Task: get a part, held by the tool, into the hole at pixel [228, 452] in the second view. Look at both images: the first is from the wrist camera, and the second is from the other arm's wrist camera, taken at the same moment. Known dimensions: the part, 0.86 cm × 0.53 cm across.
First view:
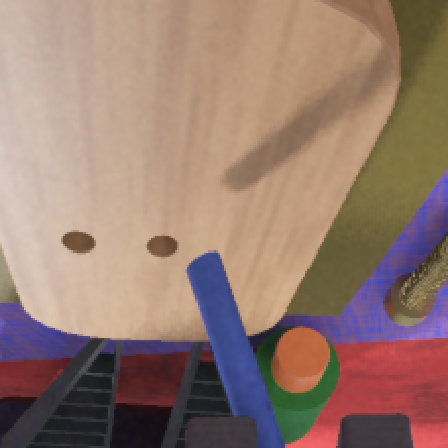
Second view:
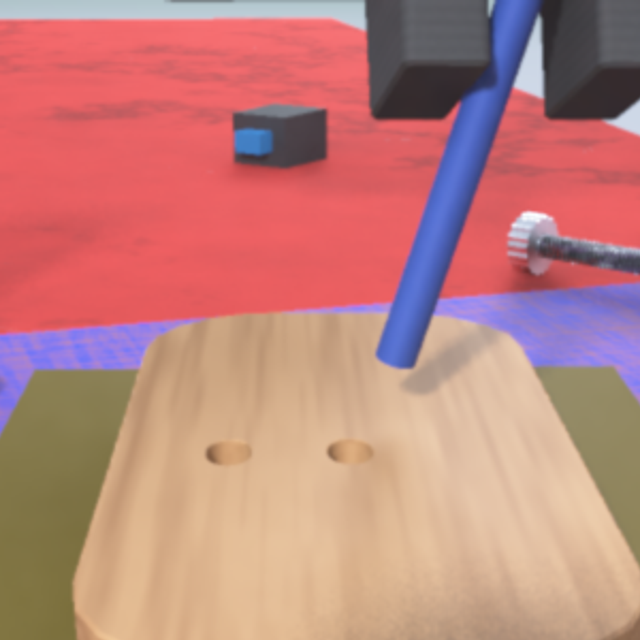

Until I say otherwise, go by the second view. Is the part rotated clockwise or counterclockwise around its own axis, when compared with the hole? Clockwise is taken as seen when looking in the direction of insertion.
clockwise

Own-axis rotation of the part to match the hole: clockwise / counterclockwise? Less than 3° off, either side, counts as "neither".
counterclockwise

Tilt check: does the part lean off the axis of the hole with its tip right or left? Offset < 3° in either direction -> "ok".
left

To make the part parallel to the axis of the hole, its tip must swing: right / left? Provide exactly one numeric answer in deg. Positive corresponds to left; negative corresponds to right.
-18

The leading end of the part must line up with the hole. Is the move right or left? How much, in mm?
left, 20.7 mm

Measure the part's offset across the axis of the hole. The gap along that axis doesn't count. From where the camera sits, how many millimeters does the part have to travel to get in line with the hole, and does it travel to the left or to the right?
20.7 mm, to the left

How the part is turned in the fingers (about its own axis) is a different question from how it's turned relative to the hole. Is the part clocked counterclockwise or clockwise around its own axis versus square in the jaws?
clockwise

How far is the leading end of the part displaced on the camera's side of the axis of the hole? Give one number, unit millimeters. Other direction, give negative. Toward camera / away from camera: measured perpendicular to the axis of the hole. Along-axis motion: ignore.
-12.3

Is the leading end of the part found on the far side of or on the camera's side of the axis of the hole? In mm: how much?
far side, 12.3 mm
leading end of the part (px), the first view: [203, 263]
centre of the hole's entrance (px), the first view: [78, 242]
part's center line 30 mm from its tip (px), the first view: [260, 435]
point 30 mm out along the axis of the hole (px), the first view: [73, 409]
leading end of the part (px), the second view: [395, 359]
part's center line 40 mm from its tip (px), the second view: [505, 40]
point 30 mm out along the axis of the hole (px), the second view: [220, 199]
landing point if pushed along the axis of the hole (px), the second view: [394, 418]
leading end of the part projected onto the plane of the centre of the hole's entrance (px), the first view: [203, 218]

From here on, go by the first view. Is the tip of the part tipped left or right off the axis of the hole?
left
